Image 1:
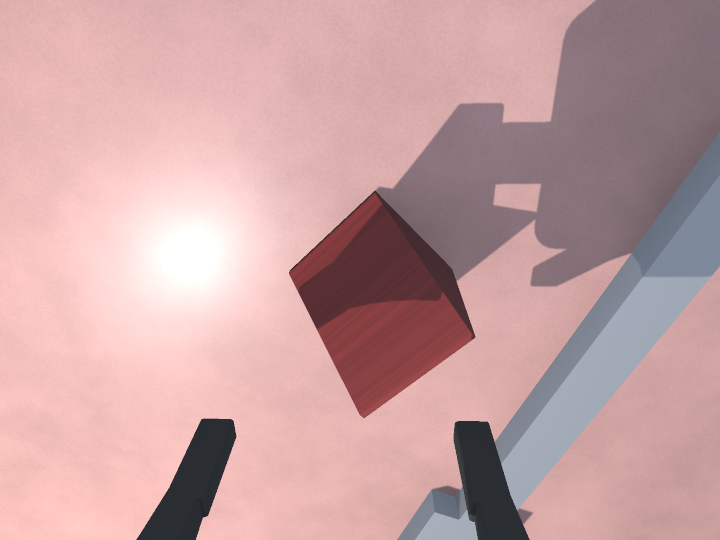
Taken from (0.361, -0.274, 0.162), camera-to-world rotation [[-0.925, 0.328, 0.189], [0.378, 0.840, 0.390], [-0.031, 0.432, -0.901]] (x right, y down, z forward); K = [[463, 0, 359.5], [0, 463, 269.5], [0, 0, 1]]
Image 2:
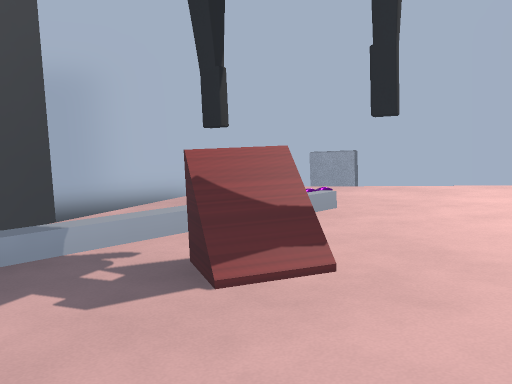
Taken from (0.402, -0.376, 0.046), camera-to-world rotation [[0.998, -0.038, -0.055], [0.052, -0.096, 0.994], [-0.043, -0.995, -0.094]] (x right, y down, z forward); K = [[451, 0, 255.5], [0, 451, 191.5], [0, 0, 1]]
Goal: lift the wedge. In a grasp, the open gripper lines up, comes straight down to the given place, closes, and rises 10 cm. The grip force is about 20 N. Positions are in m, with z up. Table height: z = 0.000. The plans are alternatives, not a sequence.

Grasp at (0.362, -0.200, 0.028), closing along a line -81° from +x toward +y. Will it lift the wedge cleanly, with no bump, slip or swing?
No.

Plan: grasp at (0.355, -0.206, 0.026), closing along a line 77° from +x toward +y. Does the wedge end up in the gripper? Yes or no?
No
